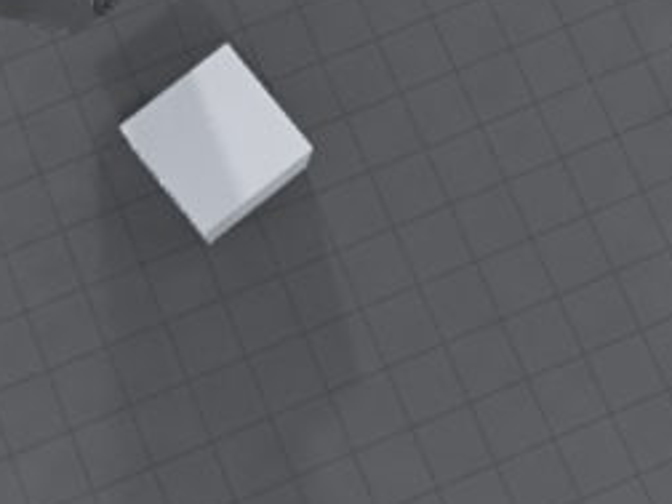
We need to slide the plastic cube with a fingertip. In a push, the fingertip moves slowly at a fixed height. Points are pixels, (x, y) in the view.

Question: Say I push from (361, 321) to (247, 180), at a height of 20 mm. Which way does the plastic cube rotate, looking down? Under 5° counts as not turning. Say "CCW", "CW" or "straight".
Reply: straight
